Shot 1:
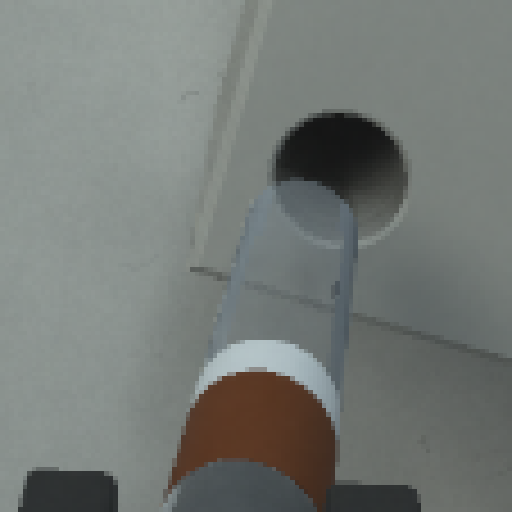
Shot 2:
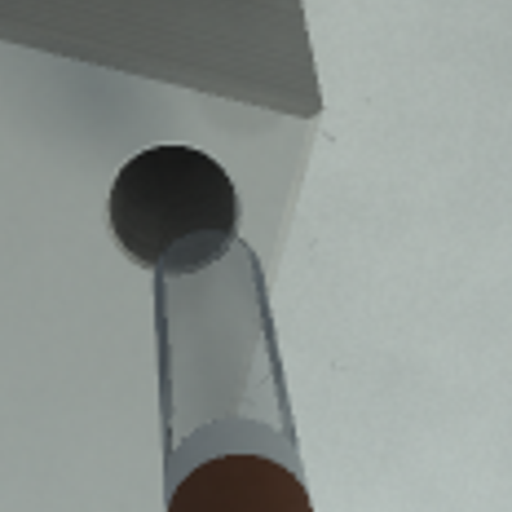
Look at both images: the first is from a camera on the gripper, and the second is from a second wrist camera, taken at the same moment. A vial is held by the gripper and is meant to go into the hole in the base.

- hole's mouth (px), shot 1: [340, 180]
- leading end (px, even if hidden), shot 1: [301, 231]
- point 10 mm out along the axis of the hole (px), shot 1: [341, 217]
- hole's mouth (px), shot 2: [172, 208]
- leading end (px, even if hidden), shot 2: [207, 278]
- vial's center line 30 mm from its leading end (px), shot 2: [229, 440]
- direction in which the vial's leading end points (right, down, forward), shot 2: [-0.03, -0.16, 0.99]
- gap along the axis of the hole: 16.1 mm
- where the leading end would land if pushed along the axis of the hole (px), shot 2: [208, 215]
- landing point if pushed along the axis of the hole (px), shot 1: [303, 171]
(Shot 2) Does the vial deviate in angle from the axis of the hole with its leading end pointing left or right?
left
